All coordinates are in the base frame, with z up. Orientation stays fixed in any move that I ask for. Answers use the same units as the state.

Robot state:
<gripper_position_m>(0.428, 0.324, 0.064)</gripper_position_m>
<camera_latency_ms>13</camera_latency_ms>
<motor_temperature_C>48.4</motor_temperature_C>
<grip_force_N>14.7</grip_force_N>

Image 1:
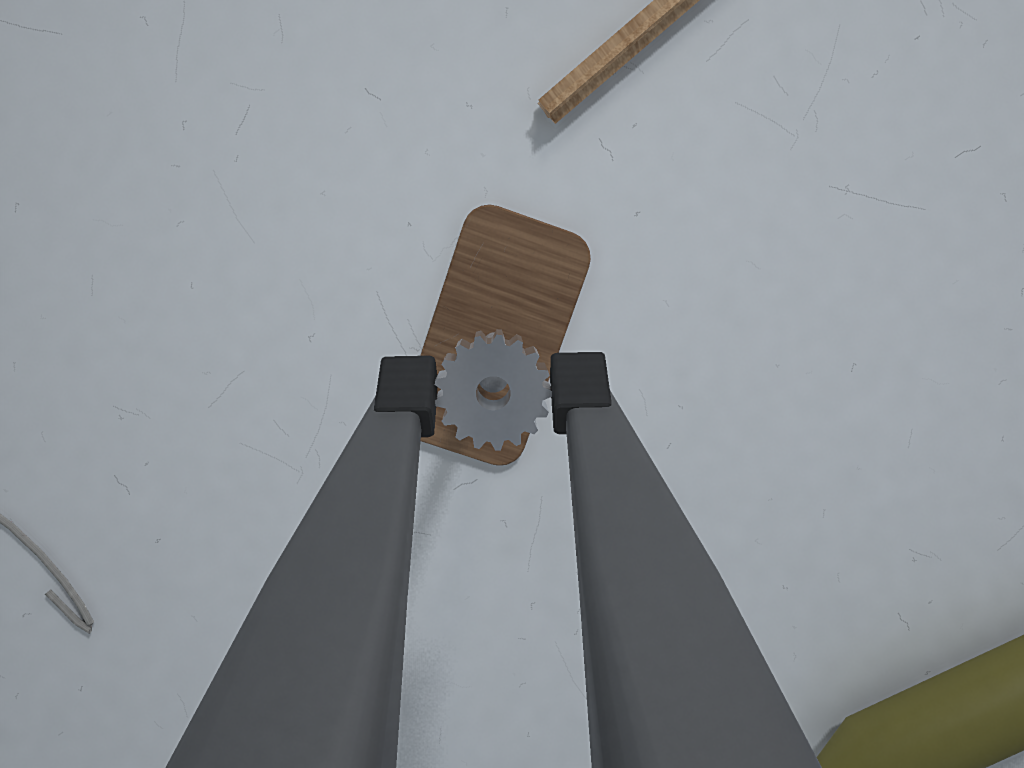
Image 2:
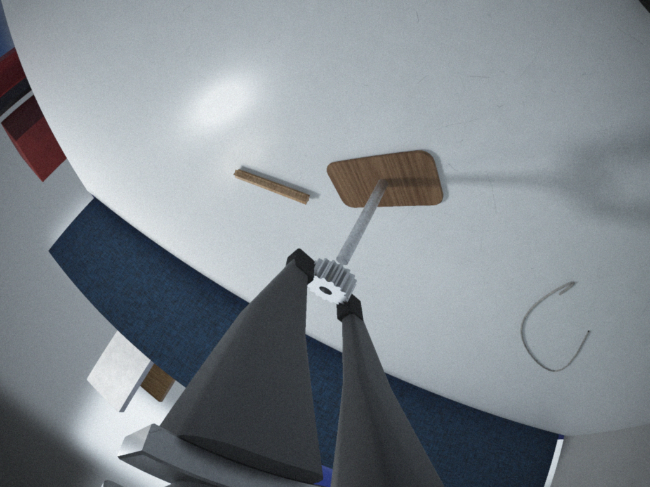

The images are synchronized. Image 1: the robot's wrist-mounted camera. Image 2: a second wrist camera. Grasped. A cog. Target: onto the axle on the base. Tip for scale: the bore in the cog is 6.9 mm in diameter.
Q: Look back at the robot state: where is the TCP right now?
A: (0.428, 0.324, 0.064)
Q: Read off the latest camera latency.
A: 13 ms
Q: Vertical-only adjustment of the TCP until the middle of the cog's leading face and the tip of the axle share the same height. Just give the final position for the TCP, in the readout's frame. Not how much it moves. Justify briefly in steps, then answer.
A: Now at (0.428, 0.324, 0.064)
Move by (0.000, 0.000, -0.008)
x: 0.428 + 0.000 = 0.428
y: 0.324 + 0.000 = 0.324
z: 0.064 - 0.008 = 0.056
=> (0.428, 0.324, 0.056)
